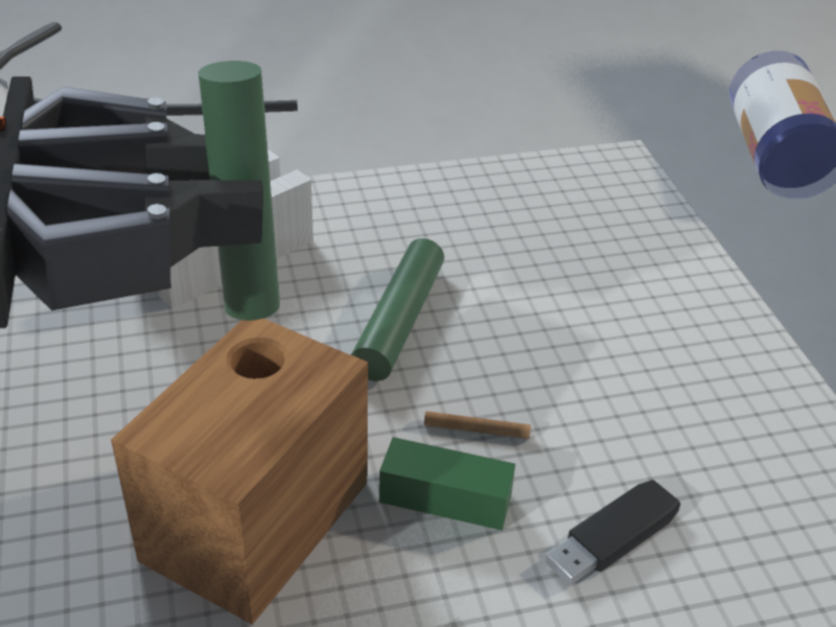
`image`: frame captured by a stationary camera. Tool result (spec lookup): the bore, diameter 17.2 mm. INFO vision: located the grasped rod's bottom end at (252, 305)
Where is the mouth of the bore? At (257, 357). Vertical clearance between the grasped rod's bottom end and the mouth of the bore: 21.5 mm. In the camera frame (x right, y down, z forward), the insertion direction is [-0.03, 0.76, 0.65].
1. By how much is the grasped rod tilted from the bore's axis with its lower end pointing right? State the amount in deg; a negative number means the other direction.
0

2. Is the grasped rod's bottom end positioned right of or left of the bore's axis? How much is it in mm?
0 mm

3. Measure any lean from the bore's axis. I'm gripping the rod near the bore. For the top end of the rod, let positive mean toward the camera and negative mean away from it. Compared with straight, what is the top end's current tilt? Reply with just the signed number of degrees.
-8
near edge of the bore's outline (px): (258, 376)
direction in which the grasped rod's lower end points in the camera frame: [0.00, 0.85, 0.53]
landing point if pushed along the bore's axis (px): (256, 357)
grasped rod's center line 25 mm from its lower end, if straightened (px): (246, 239)
